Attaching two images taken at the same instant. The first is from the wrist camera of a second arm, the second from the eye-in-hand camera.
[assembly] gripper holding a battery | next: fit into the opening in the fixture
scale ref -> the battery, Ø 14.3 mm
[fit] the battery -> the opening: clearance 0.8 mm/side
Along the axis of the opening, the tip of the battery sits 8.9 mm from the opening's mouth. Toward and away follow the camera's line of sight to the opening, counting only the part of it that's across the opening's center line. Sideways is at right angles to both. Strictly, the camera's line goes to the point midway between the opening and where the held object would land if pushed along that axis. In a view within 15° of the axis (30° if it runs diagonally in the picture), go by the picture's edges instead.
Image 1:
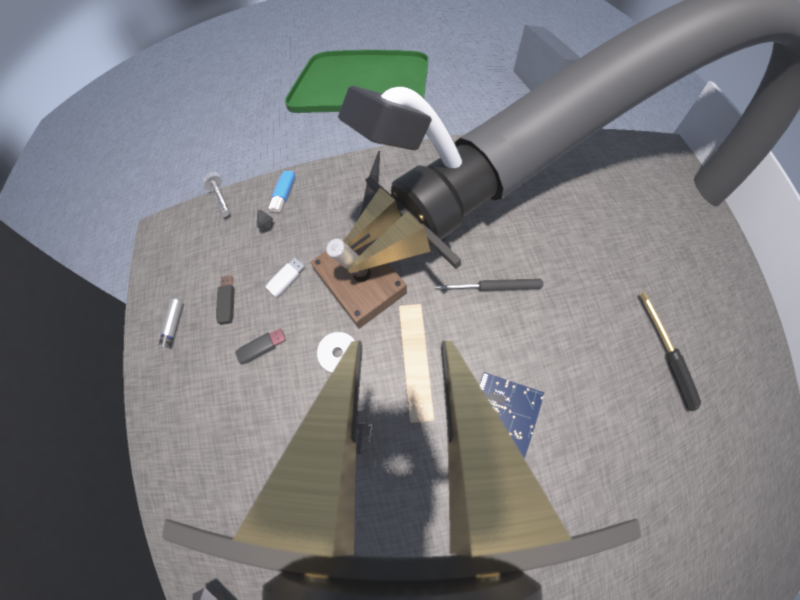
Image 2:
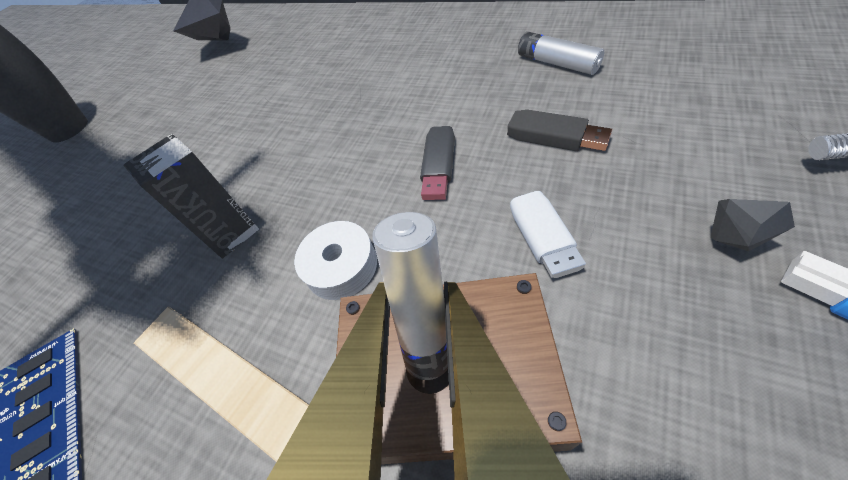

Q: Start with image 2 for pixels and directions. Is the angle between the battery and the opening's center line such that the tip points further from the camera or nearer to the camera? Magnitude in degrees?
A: 14 degrees nearer
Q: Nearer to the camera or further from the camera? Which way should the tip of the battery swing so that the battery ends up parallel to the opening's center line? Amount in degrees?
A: 14 degrees further
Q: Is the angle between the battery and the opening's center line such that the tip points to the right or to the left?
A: left
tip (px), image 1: (360, 269)
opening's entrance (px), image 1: (361, 274)
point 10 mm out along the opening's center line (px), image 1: (360, 268)
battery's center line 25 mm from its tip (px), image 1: (348, 259)
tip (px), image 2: (427, 359)
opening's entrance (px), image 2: (430, 367)
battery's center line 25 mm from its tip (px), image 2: (417, 304)
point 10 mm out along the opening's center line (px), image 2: (425, 358)
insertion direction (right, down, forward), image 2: [0.17, 0.57, 0.80]
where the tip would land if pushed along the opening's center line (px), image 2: (431, 367)
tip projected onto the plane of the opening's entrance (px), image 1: (361, 273)
